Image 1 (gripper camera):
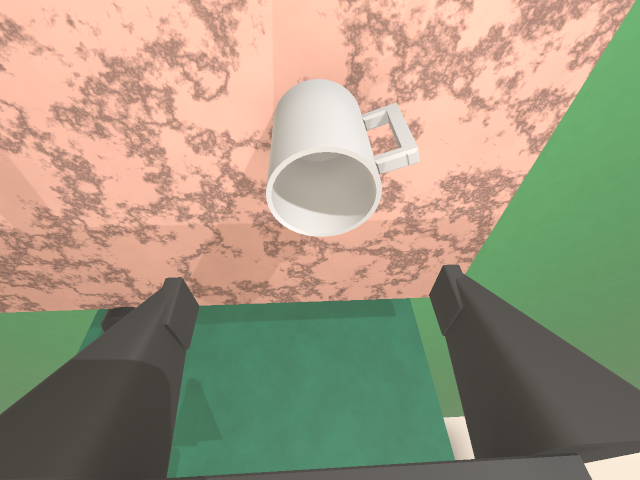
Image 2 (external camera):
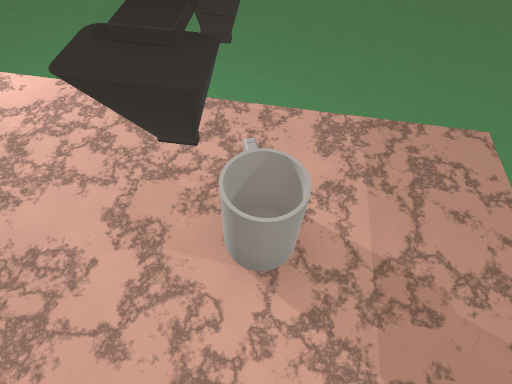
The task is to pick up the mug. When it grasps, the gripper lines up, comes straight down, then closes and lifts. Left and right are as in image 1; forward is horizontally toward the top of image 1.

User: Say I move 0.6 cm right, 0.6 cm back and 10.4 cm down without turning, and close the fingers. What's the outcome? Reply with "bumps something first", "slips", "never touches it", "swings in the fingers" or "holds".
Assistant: slips

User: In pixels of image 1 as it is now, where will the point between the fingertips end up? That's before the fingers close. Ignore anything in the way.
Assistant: (318, 143)

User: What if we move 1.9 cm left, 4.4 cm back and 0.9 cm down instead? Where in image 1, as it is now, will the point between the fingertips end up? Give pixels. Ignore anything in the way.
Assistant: (275, 323)

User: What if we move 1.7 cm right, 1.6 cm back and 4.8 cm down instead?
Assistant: (344, 221)
